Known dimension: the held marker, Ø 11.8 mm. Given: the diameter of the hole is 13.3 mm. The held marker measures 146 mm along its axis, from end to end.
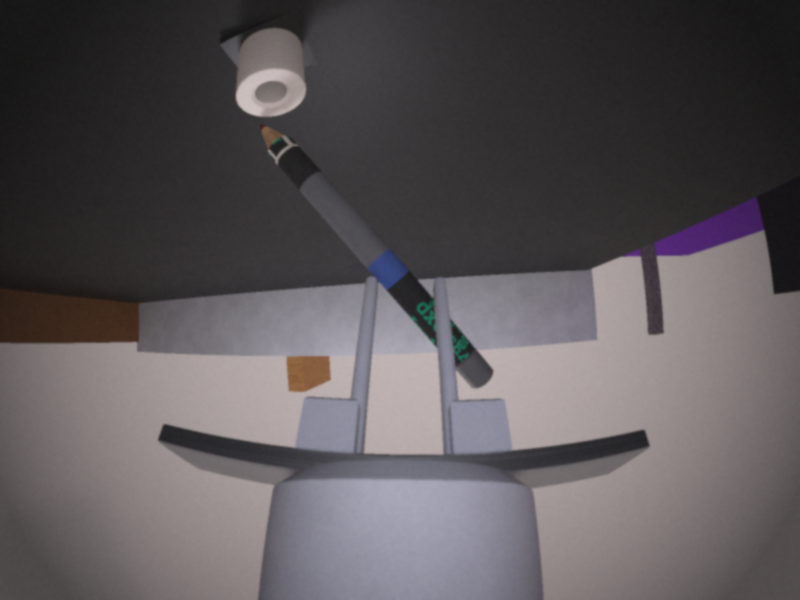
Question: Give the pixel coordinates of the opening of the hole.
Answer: (271, 94)
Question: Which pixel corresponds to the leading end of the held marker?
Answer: (260, 124)
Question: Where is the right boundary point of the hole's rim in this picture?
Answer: (287, 93)
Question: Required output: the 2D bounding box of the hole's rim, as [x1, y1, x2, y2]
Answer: [254, 83, 287, 105]
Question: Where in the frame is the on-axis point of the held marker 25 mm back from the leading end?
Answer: (292, 160)
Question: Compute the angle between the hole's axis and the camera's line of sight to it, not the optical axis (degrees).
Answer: 44.6
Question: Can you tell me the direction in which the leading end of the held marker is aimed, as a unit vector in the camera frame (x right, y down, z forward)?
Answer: [-0.65, -0.75, -0.08]
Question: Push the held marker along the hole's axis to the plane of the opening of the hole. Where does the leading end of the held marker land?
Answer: (260, 121)
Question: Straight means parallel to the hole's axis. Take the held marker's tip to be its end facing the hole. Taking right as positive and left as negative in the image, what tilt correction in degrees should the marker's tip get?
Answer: 30.1°
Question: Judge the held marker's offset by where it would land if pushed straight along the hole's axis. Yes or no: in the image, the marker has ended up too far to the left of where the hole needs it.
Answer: Yes
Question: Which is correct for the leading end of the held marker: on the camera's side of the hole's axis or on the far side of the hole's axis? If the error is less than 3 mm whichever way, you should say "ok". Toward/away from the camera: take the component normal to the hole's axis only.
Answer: Far side
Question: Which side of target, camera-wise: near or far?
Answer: Far.
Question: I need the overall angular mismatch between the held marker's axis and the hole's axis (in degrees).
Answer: 30.1
